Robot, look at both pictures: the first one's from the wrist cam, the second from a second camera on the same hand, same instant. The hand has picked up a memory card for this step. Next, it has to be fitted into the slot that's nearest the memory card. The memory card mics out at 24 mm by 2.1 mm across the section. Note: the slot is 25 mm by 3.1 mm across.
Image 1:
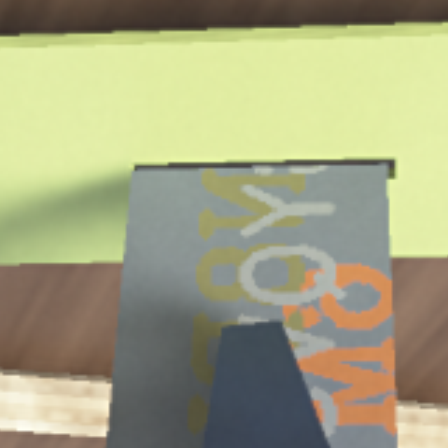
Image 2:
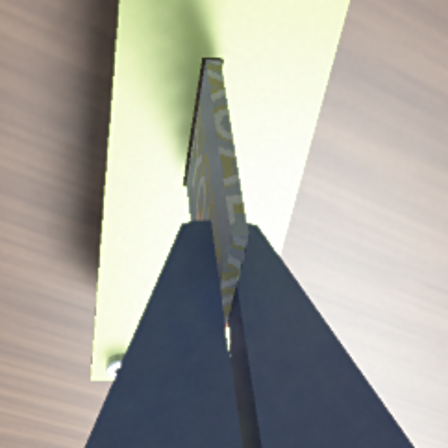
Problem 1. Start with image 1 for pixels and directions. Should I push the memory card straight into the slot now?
Yes. It's lined up and straight, so guide it straight in.
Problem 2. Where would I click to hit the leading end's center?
x=259, y=173
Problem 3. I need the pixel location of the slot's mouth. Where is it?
x=263, y=171
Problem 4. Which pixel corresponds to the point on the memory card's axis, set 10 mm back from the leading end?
x=257, y=256
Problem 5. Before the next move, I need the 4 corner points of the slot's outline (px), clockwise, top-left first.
x=130, y=163, x=396, y=157, x=395, y=179, x=134, y=185
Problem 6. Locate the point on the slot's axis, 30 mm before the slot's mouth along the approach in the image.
x=256, y=442
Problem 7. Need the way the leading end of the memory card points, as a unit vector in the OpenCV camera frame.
[0.03, -0.81, 0.59]
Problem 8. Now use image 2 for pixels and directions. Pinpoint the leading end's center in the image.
x=202, y=125
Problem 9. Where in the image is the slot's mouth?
x=202, y=126
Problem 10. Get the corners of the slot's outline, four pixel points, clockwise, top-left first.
x=202, y=57, x=224, y=58, x=201, y=187, x=182, y=186
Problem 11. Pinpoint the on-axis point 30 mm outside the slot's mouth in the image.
x=223, y=288
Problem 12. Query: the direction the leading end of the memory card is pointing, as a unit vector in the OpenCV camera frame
[-0.10, -0.73, 0.67]
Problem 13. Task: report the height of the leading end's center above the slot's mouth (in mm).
0.2
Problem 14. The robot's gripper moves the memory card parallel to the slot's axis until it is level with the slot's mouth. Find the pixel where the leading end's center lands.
x=202, y=124
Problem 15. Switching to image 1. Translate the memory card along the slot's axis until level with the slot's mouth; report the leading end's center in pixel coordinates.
x=259, y=171
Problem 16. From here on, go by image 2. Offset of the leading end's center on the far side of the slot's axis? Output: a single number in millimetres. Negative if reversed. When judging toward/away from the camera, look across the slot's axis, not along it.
-0.4
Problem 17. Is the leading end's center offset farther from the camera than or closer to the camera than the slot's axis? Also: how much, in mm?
0.4 mm closer
